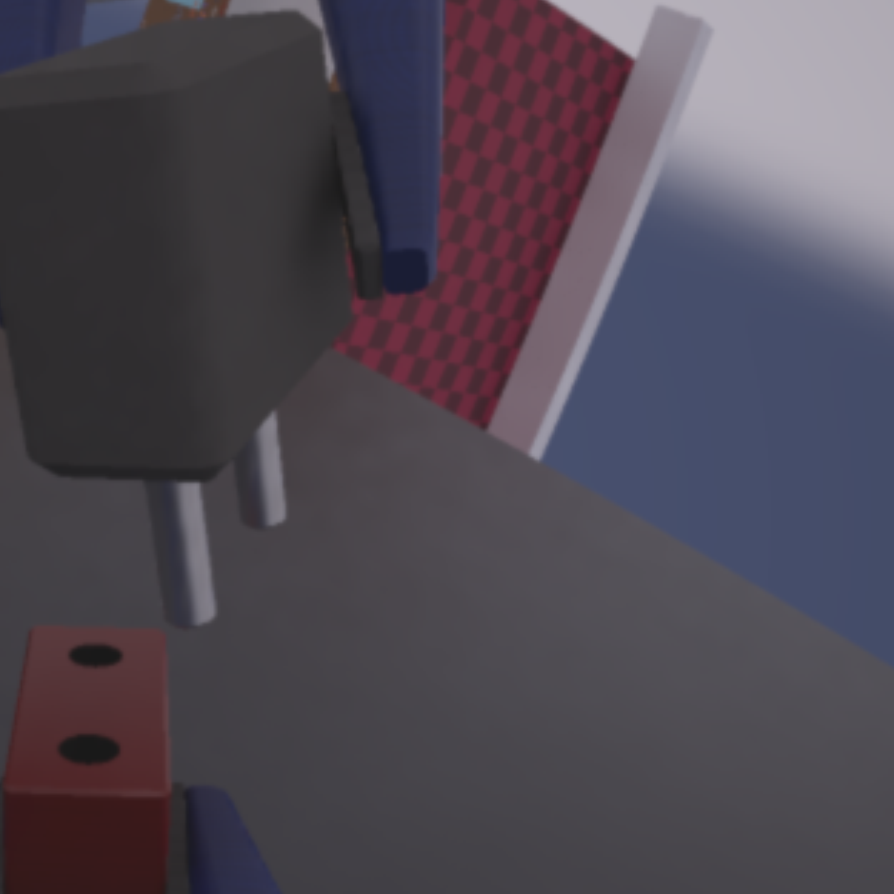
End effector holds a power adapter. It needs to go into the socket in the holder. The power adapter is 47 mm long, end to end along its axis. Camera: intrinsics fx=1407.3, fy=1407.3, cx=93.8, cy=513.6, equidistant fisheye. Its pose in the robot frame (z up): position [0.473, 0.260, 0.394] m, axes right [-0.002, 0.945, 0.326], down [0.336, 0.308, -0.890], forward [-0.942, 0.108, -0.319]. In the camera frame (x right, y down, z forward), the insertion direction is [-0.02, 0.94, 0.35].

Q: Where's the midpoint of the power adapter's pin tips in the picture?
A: [229, 567]

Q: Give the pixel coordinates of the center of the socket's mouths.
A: [92, 699]

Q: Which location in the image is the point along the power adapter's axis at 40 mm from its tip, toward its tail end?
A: [170, 118]

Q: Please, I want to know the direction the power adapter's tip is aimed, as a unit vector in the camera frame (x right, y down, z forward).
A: [0.15, 0.90, 0.40]

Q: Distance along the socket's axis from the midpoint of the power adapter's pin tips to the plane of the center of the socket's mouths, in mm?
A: 14.8 mm

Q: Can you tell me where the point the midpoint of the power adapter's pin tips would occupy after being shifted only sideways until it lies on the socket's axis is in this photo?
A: [95, 554]

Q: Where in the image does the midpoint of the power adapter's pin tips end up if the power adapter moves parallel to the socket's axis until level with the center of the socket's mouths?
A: [220, 714]

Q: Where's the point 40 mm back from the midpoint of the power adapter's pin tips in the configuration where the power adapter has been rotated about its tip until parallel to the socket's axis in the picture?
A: [250, 111]

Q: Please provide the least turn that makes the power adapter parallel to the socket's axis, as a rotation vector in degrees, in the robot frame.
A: [-9, -3, -1]

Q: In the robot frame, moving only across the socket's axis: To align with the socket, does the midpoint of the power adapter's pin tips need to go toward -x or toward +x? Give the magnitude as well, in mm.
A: -x, 2.7 mm

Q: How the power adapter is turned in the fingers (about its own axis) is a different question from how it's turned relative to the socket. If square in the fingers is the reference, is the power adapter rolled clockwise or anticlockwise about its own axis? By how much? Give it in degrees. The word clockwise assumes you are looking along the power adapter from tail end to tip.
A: clockwise, 19°

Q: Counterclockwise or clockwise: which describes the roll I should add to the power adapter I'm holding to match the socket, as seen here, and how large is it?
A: Counterclockwise, 23°.

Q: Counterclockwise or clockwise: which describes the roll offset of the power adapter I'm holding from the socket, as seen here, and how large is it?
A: Clockwise, 23°.

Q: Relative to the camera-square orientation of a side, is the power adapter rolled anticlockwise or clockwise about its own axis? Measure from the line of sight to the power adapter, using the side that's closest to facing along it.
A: clockwise

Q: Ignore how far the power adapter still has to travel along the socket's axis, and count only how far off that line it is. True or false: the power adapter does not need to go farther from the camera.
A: False

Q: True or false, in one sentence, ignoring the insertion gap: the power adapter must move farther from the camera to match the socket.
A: True, it must move farther from the camera.

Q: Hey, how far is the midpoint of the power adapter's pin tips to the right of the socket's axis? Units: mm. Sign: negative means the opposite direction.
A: 12.1

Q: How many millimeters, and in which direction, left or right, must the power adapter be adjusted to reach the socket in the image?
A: 12.1 mm, left

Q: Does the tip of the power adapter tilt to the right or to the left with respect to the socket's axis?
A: right

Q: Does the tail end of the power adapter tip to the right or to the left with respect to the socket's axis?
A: left

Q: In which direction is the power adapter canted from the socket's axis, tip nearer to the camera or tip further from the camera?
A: further

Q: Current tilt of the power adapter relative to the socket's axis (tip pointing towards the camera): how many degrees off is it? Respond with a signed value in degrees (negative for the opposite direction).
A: -4

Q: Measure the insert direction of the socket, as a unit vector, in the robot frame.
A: [-0.01, 0.31, -0.95]
